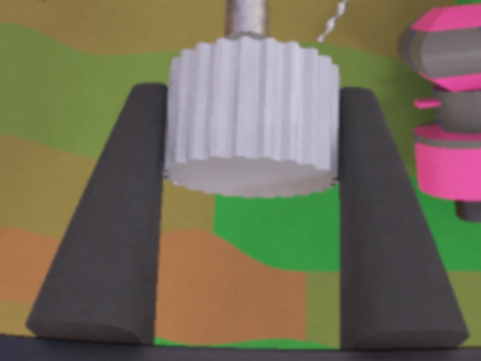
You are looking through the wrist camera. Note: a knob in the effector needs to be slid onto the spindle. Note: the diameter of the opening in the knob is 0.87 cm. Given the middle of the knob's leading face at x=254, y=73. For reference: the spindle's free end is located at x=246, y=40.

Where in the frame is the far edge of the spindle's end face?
x=246, y=50

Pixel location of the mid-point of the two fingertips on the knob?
x=253, y=92

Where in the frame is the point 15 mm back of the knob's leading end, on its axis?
x=251, y=154

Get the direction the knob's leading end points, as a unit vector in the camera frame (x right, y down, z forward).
[0.04, -0.96, 0.27]

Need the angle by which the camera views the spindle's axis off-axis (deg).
66°

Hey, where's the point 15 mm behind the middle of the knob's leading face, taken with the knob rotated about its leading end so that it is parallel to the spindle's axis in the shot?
x=252, y=154

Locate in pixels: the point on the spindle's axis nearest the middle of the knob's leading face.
x=245, y=72

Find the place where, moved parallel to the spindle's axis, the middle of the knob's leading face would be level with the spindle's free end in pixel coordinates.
x=255, y=41

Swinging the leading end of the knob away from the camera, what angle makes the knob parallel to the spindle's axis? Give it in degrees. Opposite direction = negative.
-1

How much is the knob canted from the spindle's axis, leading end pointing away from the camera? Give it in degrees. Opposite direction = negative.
+1

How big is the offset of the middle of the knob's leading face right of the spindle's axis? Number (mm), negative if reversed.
+2

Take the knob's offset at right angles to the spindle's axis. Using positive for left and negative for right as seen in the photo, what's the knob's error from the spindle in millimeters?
-2 mm
